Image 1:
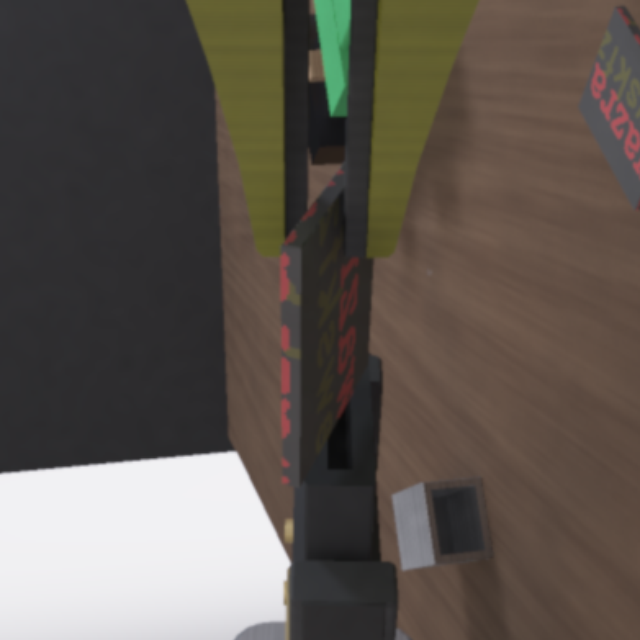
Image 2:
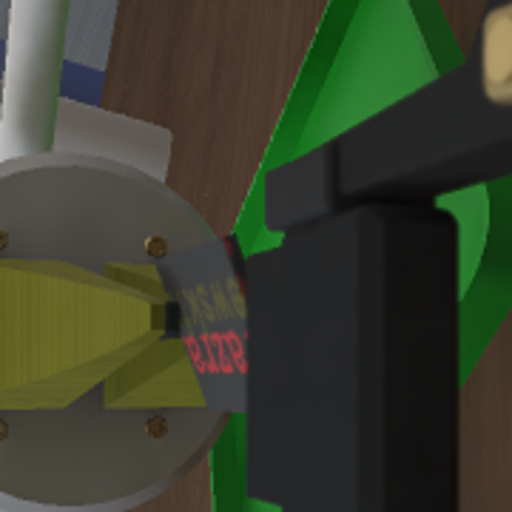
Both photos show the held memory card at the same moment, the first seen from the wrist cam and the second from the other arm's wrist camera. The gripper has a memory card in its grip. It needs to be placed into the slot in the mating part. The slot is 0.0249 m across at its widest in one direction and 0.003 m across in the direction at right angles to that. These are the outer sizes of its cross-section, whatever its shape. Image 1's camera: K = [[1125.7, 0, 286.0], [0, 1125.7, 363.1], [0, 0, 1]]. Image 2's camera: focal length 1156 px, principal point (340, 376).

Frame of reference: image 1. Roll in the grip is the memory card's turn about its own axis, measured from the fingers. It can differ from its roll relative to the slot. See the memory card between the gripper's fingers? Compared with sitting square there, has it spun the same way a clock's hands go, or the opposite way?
It has spun the same way as a clock's hands, by 21°.
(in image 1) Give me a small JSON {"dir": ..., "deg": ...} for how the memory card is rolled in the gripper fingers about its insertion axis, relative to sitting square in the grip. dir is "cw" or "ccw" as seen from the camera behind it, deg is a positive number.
{"dir": "cw", "deg": 21}
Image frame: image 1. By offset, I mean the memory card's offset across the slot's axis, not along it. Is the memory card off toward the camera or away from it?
toward
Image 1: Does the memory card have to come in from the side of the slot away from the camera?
No
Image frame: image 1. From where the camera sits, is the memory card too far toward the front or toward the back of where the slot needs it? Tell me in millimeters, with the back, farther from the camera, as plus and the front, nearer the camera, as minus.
-6.5 mm
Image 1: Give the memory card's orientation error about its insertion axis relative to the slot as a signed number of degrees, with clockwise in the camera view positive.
21°
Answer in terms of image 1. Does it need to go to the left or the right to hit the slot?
right
